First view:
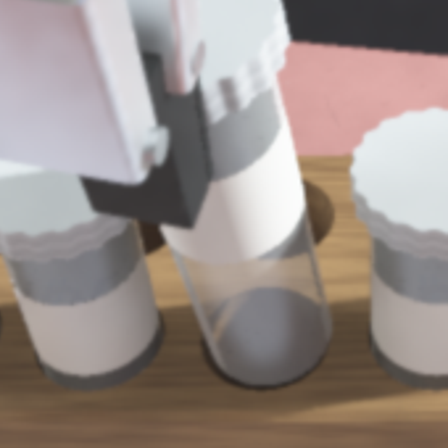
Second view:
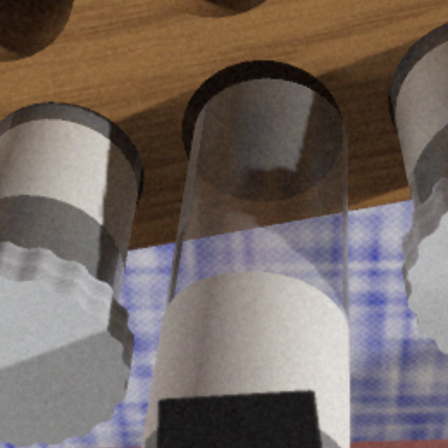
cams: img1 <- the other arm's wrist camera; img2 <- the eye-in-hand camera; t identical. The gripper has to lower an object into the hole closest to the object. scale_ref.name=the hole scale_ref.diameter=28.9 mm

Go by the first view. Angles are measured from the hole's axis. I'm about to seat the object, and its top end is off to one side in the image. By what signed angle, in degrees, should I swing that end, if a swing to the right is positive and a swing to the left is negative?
6°

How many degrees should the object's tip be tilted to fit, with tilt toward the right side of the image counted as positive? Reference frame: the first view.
-6°

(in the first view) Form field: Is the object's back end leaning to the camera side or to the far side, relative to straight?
The back end leans 6° to the camera side.

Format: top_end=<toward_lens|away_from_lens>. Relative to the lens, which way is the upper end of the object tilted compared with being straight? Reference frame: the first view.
top_end=toward_lens

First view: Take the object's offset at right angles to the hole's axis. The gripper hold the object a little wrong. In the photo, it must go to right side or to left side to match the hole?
Left side

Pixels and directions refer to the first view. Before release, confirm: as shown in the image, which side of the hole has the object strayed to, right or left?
Right

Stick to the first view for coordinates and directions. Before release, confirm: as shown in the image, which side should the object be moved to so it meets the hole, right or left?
Left
